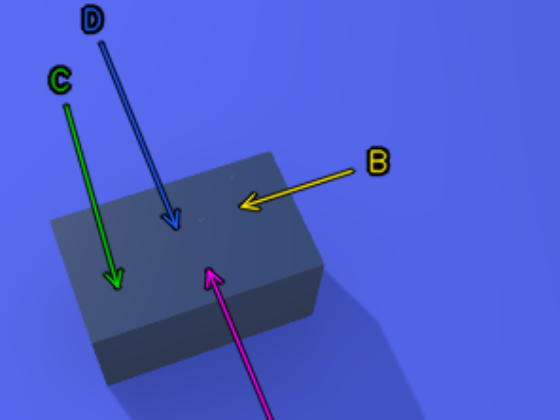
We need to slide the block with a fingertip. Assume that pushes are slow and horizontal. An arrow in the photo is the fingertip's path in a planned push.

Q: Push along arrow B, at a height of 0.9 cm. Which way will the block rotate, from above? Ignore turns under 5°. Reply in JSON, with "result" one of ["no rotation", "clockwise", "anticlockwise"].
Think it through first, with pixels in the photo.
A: The push goes from [352, 170] to [242, 206].
In the photo, it goes mostly left.
The center of mass is at [187, 270]. Projected to the push's height, it's at [188, 276].
The push's line passes above the center of mass.
Pushing left, above the center of mass, turns it counterclockwise.
Answer: {"result": "anticlockwise"}
